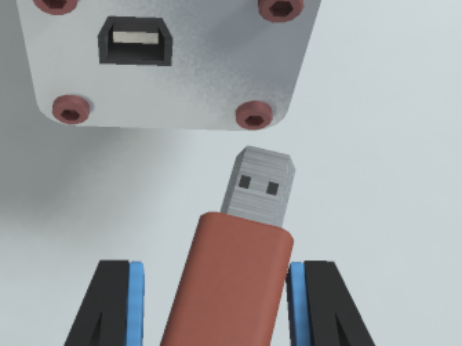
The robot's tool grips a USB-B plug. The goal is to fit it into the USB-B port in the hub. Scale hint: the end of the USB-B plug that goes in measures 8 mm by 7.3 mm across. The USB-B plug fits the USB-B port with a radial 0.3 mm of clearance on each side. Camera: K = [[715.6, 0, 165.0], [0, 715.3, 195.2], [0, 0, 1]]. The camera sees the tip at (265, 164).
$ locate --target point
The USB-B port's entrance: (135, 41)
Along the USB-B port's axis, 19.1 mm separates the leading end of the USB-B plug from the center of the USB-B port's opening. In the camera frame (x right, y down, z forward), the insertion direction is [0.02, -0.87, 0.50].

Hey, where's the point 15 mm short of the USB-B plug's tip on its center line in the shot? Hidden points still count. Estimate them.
(239, 262)
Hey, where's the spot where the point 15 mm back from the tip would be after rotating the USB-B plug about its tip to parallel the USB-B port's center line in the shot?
(272, 267)
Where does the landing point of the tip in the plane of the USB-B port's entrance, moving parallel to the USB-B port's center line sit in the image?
(258, 53)
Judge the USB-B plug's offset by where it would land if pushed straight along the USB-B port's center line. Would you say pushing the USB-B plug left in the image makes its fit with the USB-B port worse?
No
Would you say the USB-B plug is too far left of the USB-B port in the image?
No
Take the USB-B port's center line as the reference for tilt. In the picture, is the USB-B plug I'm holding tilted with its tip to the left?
No
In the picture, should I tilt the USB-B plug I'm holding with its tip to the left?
Yes
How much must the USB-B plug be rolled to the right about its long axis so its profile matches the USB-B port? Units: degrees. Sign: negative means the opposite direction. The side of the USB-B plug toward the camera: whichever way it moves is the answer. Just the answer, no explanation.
3
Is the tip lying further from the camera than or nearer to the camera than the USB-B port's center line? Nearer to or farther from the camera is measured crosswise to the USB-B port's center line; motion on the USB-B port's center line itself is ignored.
Further
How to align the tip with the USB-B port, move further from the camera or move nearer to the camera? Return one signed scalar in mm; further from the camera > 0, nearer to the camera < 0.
-3
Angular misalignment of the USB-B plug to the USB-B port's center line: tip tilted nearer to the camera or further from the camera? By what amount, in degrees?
1 deg further
